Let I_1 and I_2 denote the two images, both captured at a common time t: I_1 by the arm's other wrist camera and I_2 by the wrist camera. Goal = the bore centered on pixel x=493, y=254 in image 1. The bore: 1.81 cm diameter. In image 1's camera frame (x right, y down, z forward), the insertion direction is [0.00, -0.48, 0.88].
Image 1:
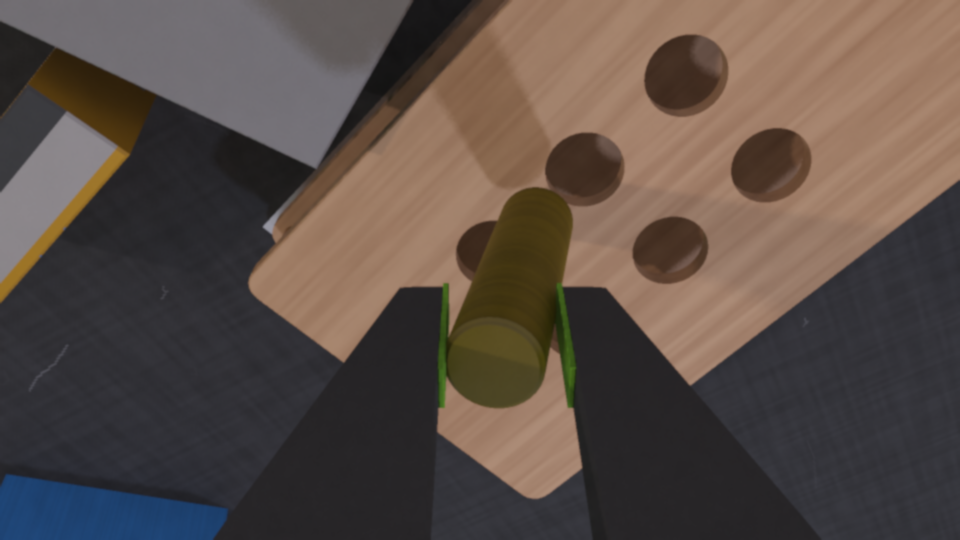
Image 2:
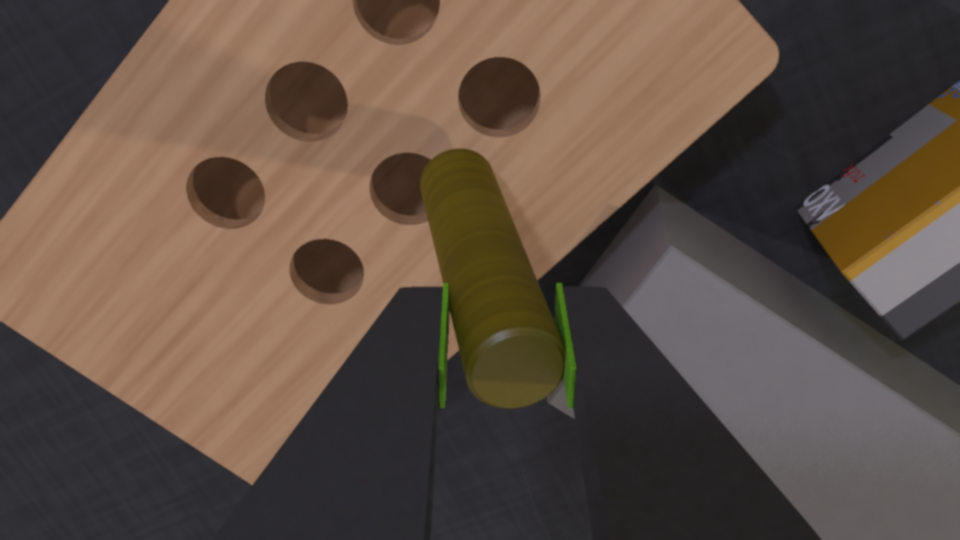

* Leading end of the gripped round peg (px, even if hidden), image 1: (536, 220)
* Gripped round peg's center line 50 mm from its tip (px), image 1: (506, 323)
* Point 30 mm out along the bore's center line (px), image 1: (495, 320)
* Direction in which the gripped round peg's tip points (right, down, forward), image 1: [0.16, -0.40, 0.90]
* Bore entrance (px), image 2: (499, 98)
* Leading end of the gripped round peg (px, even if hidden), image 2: (456, 180)
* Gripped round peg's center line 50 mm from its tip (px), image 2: (500, 316)
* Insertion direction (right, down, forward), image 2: [0.00, -0.48, 0.88]
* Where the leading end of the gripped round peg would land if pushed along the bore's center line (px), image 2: (457, 160)
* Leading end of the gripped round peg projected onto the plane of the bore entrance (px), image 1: (533, 198)
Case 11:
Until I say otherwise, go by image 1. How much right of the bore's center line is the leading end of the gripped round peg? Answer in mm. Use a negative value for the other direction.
11
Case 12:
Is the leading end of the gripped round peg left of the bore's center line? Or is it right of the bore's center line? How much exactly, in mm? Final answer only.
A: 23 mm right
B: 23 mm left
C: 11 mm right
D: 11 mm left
C
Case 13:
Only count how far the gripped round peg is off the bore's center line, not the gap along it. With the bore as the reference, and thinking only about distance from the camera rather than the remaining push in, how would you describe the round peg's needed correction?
Further from the camera
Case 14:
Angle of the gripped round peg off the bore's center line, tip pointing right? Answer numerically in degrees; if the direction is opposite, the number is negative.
9
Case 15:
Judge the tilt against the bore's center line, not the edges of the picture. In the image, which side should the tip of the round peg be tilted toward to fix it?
Left
